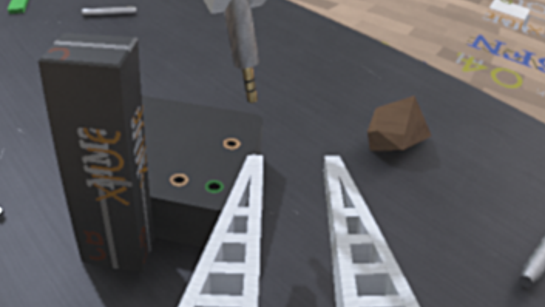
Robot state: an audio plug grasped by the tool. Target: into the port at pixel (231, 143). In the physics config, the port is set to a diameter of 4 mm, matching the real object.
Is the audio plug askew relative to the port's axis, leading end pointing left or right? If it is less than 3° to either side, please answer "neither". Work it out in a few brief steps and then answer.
Leading end at (252, 101)
30 mm back along its center line: (237, 15)
If it were straight, that would be at (257, 15)
The difference has a component of 19.8 px left
At about 3.37 px/mm, that's 19.8 / 3.37 = 5.9 mm
Its top leans asin(5.9 / 30) = 11° that way, so its leading end points right
Answer: right

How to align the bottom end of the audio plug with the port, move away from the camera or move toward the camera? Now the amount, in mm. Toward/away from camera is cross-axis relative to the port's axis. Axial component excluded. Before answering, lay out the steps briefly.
Leading end at (252, 101), port at (231, 143)
Gap along the axis ≈ 23.6 mm
Pushed straight in, it lands at (249, 158)
Its miss has a component of 13.6 px toward the camera
Scale that way ≈ 1.73 px/mm
Offset = 13.6 / 1.73 = 7.9 mm
Answer: away, 7.9 mm
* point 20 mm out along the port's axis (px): (233, 96)
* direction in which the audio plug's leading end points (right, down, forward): [0.15, 0.86, 0.49]
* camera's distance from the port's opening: 18.8 cm
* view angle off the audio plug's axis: 60°
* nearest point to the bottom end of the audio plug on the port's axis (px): (233, 87)
